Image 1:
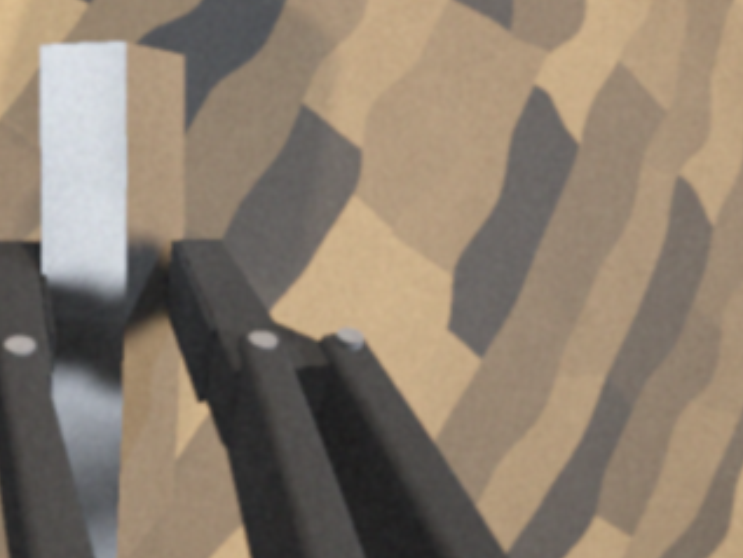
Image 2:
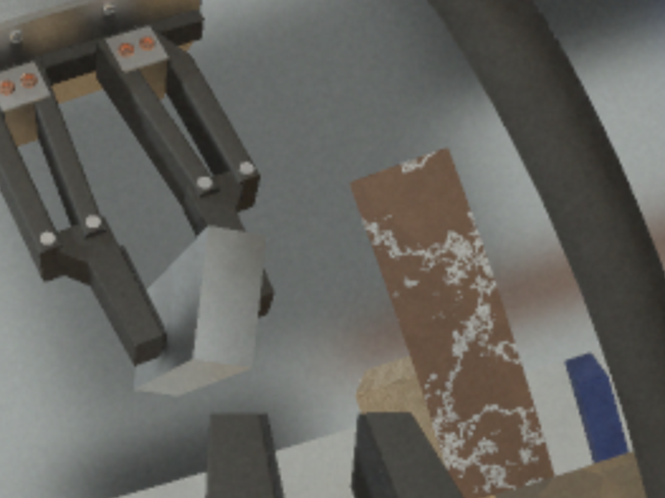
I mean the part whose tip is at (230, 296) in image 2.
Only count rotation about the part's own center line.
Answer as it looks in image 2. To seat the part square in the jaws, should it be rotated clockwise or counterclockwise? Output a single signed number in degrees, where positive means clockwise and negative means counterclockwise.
-29.4
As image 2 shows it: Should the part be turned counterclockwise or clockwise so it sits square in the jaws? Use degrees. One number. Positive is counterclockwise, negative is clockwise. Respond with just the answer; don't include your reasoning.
+29.4
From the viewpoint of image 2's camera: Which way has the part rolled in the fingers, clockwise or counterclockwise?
clockwise
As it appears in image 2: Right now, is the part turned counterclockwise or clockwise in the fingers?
clockwise
